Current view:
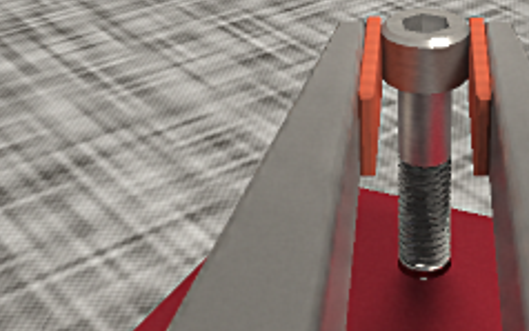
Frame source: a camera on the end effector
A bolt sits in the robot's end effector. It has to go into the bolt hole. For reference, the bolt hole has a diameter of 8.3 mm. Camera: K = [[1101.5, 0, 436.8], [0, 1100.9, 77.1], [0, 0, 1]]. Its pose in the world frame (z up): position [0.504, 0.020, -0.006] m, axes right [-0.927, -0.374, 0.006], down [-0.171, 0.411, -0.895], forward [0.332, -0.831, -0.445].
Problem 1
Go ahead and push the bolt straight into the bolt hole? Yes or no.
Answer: Yes. It's lined up and straight, so push it straight in.
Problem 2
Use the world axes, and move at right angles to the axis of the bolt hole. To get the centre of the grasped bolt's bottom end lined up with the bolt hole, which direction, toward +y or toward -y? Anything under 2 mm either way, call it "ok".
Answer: ok
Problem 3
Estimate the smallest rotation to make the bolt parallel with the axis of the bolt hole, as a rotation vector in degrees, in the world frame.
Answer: [0, 0, 0]
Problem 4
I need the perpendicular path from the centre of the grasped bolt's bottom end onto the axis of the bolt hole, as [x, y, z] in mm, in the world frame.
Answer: [0.0, -0.1, 0.0]
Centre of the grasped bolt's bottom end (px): (424, 257)
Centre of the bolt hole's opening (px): (424, 263)
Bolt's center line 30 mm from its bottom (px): (425, 83)
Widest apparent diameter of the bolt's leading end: 50 px
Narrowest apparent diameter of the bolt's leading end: 29 px
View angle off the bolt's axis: 54°
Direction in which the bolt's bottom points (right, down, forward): [-0.01, 0.90, 0.45]
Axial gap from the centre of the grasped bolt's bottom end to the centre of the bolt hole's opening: 1.1 mm
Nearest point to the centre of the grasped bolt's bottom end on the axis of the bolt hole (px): (424, 257)
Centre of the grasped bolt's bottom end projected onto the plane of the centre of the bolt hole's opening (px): (424, 263)
